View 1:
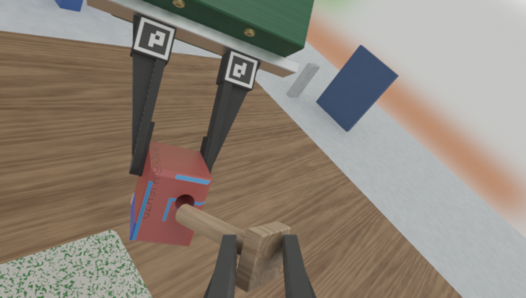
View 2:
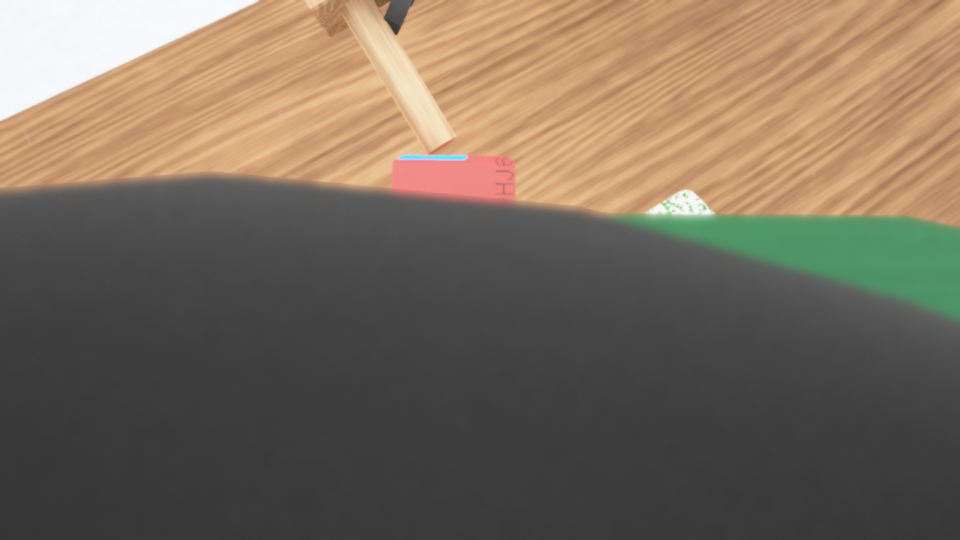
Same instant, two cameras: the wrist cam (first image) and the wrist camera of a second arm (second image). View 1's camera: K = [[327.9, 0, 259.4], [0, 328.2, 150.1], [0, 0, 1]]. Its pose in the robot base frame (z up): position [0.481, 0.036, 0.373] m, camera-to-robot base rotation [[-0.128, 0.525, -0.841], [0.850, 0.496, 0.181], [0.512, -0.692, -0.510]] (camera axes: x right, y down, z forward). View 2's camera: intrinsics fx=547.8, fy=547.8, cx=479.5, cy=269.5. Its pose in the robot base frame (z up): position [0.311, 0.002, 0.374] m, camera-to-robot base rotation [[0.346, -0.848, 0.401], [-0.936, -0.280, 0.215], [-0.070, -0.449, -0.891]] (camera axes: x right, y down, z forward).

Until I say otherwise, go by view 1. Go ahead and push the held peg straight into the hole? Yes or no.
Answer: No. Tilt the held peg's rear end 34° to the left and 5° toward the viewer, pivoting on its tip. Move the held peg 0.002 m to the right and 0.001 m toward the viewer. Then slide it straight in.
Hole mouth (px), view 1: (184, 203)
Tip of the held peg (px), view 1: (183, 213)
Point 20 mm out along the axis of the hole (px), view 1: (191, 229)
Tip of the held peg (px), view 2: (442, 146)
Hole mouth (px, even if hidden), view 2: (438, 168)
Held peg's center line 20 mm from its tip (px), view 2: (397, 72)
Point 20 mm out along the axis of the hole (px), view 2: (439, 86)
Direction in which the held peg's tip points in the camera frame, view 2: [0.52, 0.84, 0.12]
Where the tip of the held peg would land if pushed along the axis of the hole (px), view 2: (442, 170)
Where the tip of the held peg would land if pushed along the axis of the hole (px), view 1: (181, 206)
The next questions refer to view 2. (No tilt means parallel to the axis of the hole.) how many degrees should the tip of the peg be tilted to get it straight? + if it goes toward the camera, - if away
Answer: +11°
